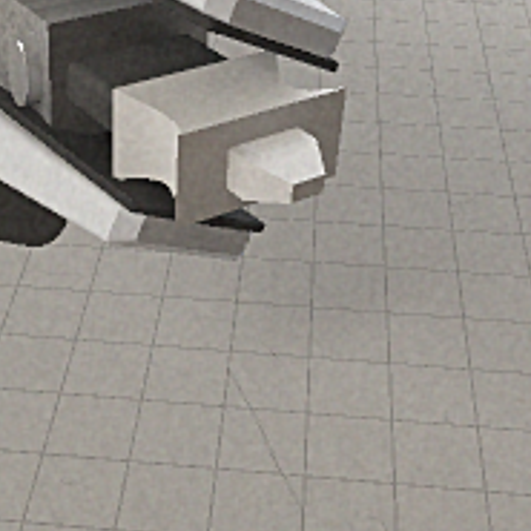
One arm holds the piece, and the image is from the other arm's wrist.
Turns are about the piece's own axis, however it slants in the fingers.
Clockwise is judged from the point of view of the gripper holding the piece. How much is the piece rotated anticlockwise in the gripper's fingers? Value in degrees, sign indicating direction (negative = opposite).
-26
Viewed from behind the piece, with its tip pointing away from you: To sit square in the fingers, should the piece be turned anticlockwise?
yes
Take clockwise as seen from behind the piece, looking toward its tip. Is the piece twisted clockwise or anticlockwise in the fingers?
clockwise
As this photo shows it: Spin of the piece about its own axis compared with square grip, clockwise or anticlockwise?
anticlockwise
